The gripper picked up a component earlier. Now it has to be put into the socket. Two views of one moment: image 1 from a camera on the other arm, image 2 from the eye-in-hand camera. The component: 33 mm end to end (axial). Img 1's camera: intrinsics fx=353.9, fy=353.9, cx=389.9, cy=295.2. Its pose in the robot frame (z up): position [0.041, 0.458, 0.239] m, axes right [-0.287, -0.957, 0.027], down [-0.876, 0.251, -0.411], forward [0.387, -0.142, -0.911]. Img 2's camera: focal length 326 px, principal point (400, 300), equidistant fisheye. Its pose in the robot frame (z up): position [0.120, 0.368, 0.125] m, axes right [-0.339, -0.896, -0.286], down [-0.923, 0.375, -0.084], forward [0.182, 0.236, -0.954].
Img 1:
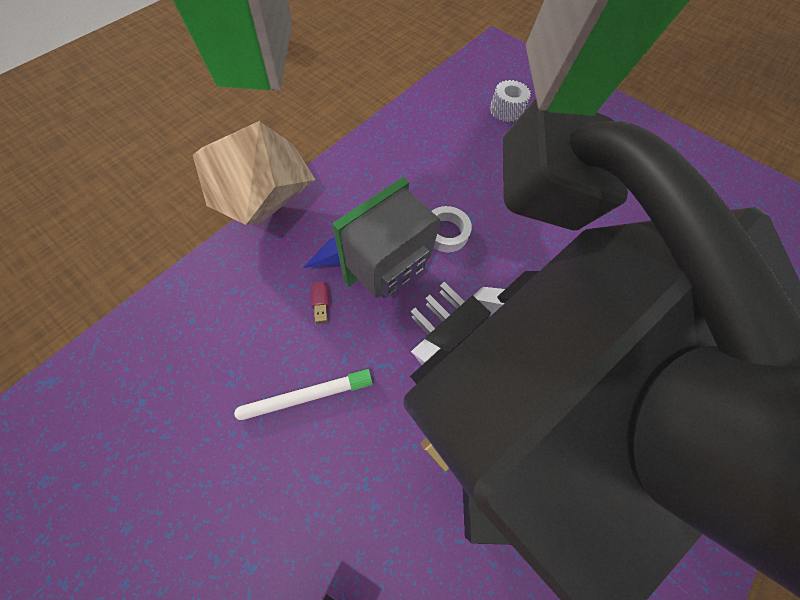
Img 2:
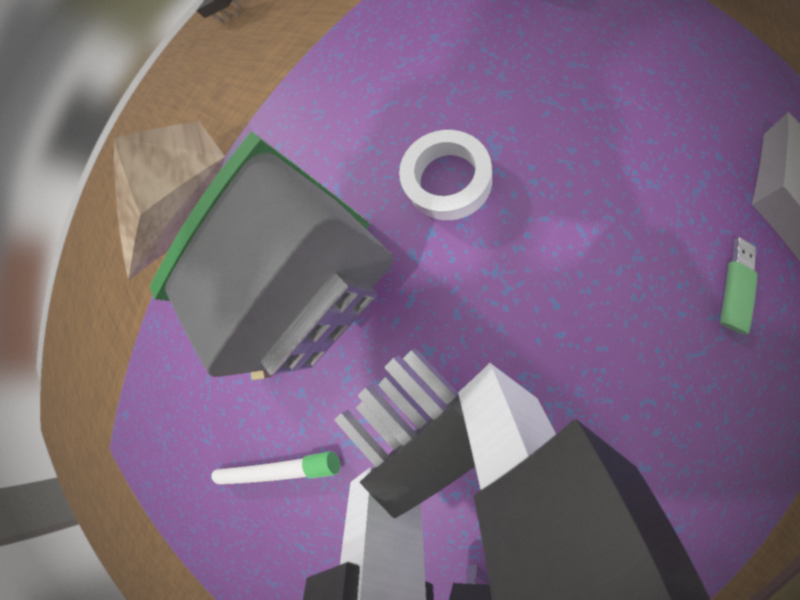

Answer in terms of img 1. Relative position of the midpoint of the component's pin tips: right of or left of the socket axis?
Left
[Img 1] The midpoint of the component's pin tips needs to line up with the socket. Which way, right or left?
Right
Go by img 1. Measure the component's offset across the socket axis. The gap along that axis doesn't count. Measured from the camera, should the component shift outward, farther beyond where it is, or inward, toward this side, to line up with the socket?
Inward
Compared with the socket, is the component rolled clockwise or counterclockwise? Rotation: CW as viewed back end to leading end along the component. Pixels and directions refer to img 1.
Counterclockwise
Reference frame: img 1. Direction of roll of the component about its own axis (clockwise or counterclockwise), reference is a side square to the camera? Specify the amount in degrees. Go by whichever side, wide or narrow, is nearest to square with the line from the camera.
12 deg clockwise
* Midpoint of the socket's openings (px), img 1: (407, 275)
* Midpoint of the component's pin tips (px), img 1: (427, 300)
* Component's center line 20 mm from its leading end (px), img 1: (450, 323)
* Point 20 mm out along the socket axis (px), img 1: (429, 297)
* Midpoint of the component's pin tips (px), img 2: (375, 384)
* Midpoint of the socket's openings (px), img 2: (326, 333)
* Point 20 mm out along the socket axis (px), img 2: (371, 385)
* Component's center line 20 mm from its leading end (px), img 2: (422, 435)
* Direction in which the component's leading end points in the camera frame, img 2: [-0.67, -0.69, 0.28]
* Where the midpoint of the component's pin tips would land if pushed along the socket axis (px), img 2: (331, 335)
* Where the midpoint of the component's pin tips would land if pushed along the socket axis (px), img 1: (406, 278)
